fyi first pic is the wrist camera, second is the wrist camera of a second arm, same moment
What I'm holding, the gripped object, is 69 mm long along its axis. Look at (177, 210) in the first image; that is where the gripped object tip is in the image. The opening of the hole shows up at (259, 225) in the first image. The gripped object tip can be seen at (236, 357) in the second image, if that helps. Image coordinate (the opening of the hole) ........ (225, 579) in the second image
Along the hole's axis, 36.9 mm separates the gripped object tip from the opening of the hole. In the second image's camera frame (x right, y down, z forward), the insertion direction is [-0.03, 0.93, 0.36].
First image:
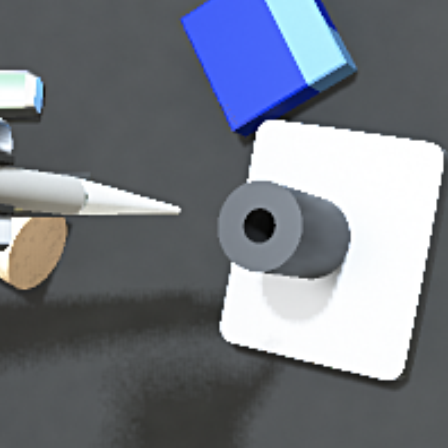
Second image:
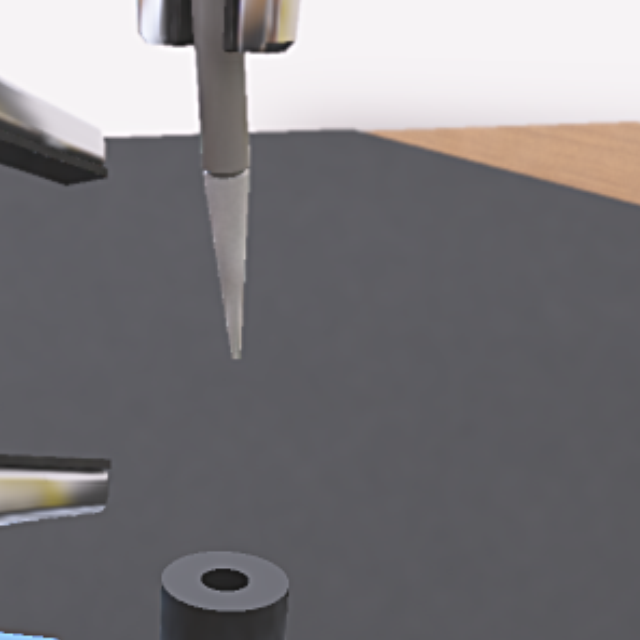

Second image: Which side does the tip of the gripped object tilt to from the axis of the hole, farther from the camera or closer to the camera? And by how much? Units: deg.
9° farther

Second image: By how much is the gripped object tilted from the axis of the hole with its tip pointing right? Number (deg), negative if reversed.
5

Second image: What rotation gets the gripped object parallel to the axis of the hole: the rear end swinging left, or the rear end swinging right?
right

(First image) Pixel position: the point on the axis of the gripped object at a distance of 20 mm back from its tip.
(106, 200)

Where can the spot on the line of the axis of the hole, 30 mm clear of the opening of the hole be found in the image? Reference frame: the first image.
(197, 211)

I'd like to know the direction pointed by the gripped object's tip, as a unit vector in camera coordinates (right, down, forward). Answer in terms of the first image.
[0.68, 0.03, 0.73]

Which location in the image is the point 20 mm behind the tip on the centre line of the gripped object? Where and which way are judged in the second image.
(229, 228)

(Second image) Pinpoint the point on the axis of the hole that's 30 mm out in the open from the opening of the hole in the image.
(233, 400)

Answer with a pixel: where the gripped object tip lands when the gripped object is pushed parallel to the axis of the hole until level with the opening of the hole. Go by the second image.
(225, 581)

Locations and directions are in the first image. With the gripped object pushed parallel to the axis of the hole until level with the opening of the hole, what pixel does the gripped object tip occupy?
(256, 227)

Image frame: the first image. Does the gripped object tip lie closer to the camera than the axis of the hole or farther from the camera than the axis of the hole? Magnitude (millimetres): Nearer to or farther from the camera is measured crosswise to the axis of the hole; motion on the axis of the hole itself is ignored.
0 mm

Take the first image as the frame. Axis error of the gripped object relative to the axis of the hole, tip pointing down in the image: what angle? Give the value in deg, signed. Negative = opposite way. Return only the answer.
-3
